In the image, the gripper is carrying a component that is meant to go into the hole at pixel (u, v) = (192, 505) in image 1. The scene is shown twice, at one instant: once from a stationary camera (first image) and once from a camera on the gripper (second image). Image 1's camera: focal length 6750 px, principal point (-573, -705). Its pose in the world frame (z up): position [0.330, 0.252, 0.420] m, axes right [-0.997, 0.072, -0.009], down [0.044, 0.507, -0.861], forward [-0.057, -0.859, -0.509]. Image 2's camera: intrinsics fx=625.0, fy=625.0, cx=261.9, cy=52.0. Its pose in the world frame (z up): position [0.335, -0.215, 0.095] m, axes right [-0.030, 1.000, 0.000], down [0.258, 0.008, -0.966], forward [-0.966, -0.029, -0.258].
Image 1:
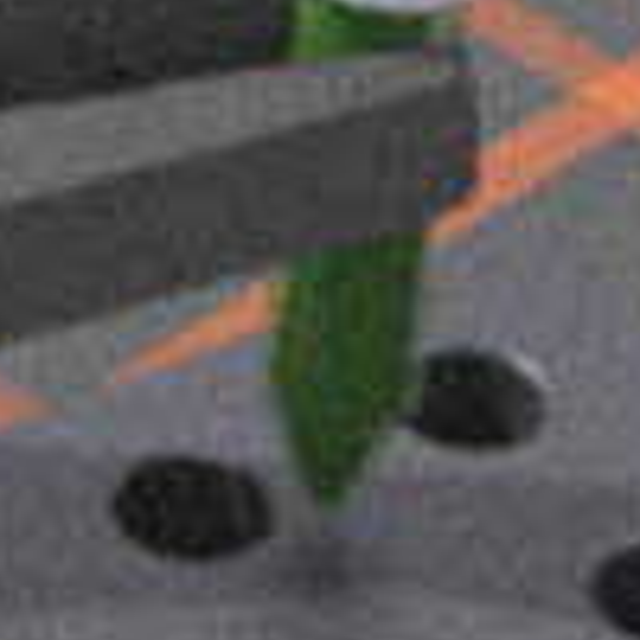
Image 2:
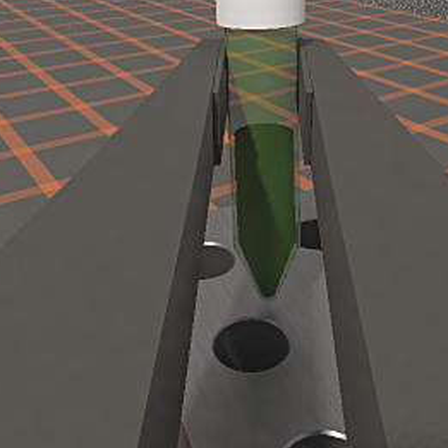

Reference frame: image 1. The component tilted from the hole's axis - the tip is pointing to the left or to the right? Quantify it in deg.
Left, 2 degrees
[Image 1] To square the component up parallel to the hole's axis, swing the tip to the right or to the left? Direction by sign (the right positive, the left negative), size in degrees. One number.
2
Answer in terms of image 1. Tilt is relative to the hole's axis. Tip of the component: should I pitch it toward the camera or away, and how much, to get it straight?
Away, 2°
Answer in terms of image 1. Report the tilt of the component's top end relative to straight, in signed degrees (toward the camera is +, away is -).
-2°
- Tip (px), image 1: (323, 501)
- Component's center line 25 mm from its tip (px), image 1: (351, 281)
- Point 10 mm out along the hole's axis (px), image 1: (197, 421)
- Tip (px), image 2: (268, 296)
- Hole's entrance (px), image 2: (251, 342)
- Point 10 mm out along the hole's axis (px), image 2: (251, 299)
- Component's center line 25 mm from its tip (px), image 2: (265, 189)
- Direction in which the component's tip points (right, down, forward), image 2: [0.03, 0.98, 0.21]
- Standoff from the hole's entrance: 0.0023 m
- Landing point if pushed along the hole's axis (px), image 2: (268, 305)
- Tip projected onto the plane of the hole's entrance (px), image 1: (322, 521)
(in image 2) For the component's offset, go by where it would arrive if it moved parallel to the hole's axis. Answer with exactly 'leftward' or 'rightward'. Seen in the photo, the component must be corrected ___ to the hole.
leftward
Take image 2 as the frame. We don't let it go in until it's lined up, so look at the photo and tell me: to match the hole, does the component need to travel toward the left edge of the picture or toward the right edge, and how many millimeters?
Toward the left edge, 3.5 mm
